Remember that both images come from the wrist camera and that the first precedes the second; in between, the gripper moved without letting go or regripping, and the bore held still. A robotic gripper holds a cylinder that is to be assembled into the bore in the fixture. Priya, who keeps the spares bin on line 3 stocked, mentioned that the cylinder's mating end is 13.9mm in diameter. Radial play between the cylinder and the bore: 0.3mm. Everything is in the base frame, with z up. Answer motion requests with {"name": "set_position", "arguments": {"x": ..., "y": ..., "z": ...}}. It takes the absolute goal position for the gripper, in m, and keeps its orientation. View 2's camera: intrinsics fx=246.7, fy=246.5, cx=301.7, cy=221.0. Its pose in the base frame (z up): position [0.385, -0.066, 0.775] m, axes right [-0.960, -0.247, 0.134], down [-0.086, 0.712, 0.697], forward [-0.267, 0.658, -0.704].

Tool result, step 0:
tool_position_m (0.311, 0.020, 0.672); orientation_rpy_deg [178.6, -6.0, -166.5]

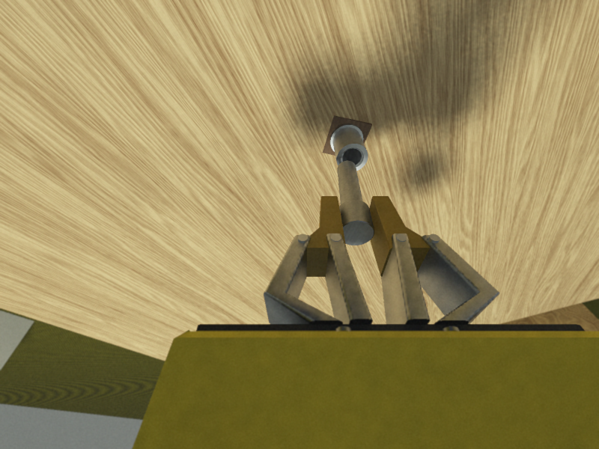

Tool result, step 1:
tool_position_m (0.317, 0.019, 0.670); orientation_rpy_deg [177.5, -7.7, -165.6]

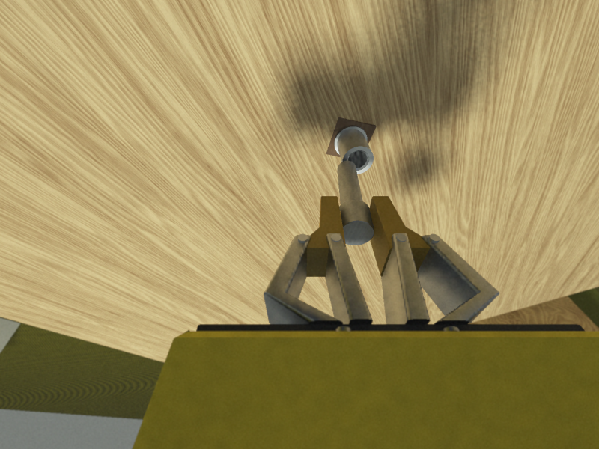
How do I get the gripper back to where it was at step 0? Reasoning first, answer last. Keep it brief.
Now at (0.317, 0.019, 0.670)
Move by (-0.006, 0.001, 0.002)
x: 0.317 - 0.006 = 0.311
y: 0.019 + 0.001 = 0.020
z: 0.670 + 0.002 = 0.672
Final answer: {"name": "set_position", "arguments": {"x": 0.311, "y": 0.020, "z": 0.672}}
